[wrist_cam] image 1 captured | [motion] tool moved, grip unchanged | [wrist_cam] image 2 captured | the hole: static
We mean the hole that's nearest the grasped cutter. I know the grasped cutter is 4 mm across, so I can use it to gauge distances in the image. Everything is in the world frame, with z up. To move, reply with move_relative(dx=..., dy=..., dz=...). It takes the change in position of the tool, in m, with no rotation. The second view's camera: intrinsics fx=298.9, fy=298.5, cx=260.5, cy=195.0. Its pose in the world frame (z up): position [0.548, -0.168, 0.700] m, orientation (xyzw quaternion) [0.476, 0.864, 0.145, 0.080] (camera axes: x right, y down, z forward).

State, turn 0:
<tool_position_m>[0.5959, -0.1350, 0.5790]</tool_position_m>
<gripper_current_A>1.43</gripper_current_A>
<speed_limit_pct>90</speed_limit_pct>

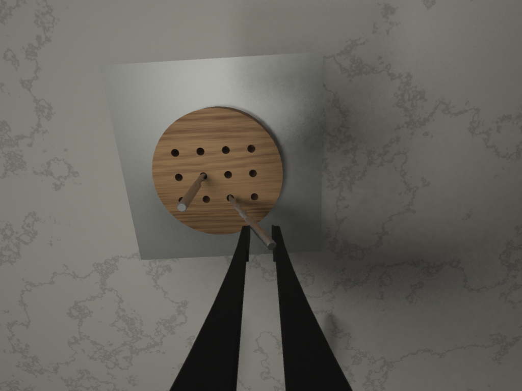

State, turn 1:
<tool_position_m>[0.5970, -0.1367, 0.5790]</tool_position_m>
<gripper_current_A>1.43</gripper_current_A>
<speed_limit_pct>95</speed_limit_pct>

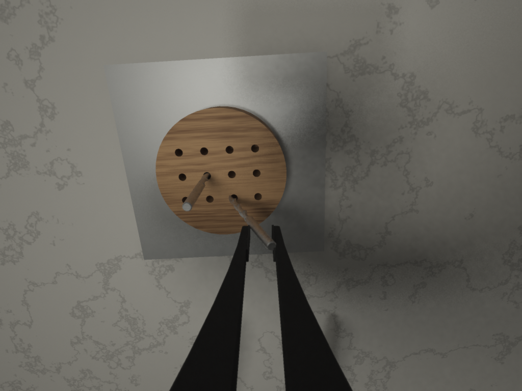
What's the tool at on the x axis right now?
0.5970 m
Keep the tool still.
move_relative(dx=0.0000, dy=0.0000, dz=0.0000)
